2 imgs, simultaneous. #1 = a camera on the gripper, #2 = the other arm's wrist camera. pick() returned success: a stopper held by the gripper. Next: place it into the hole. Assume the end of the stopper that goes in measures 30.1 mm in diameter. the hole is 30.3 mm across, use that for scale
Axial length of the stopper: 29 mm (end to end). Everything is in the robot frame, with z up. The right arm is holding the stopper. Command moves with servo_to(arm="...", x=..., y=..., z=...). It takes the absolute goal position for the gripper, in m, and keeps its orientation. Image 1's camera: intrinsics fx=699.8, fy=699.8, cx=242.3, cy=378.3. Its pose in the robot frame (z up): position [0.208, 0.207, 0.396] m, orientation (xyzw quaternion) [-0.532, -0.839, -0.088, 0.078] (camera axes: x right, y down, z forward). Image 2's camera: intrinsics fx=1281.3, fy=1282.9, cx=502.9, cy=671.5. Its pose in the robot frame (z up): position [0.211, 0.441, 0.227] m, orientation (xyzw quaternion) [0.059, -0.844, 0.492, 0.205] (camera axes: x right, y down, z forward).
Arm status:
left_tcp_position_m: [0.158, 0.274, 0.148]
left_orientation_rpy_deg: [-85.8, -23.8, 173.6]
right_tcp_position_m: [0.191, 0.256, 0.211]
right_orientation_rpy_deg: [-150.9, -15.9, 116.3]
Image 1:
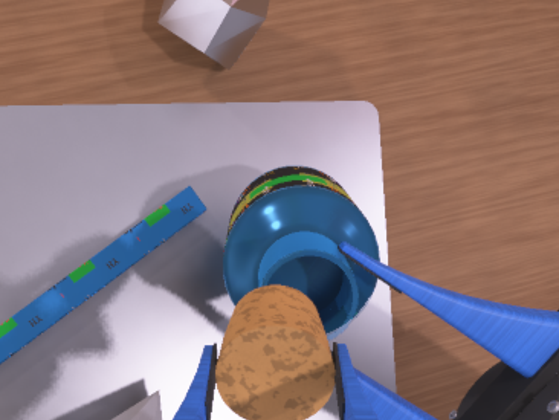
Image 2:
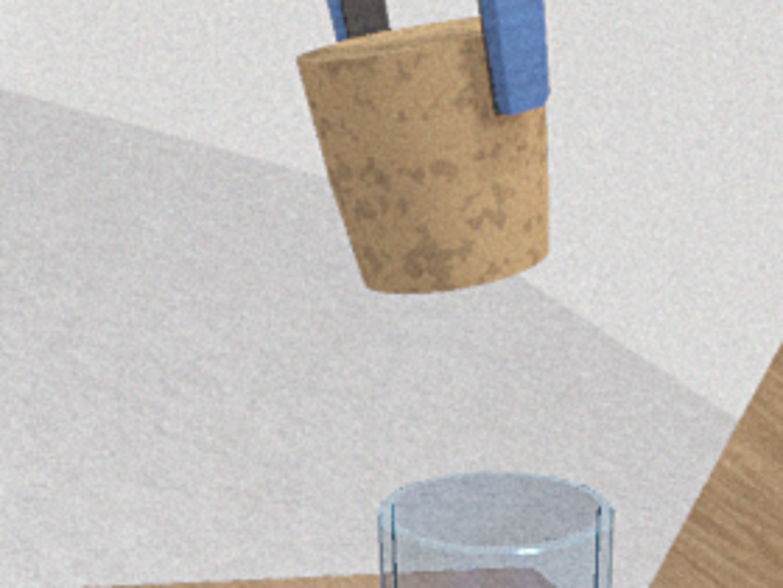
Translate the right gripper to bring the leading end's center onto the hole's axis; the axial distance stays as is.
servo_to(arm="right", x=0.187, y=0.267, z=0.213)

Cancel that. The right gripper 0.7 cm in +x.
servo_to(arm="right", x=0.198, y=0.256, z=0.211)
